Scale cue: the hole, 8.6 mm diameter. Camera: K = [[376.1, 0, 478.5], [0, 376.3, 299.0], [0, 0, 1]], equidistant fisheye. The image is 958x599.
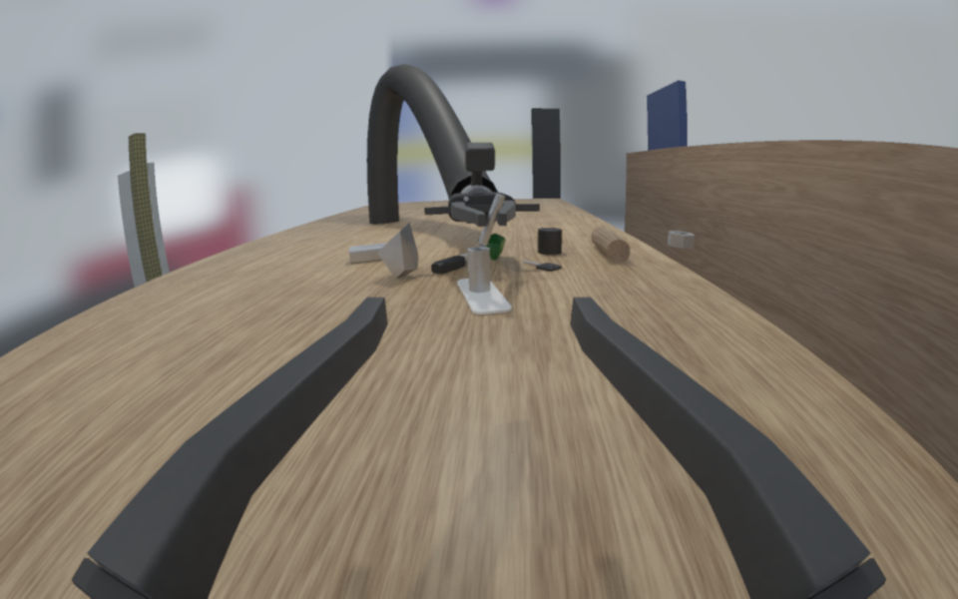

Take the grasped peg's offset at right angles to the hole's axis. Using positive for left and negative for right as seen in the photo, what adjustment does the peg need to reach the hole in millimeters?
+3 mm
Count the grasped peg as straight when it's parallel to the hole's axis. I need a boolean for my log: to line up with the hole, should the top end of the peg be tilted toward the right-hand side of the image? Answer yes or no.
no
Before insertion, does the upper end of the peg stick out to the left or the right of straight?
right
